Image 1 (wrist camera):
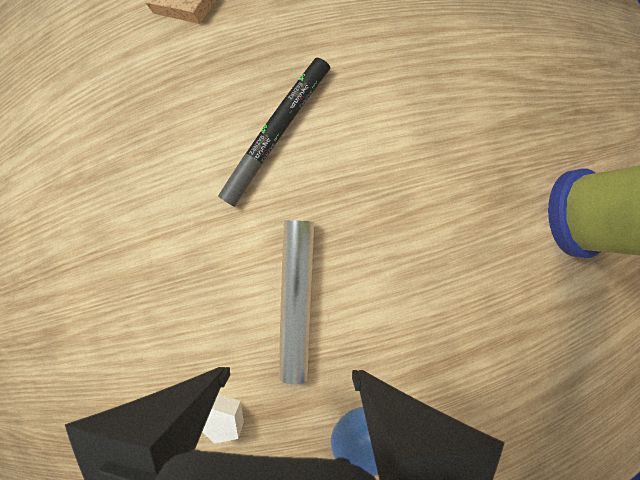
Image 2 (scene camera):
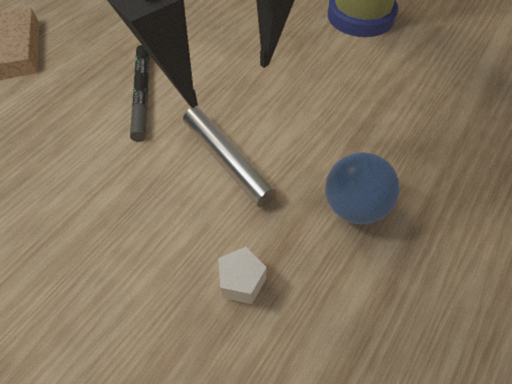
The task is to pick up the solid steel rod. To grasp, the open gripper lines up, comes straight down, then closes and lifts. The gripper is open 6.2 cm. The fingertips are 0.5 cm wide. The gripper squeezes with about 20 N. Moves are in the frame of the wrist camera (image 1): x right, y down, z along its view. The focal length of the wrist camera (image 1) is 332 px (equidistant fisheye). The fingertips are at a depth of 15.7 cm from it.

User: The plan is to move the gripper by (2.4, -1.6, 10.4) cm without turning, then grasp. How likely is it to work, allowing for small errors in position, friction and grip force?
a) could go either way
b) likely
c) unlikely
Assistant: c
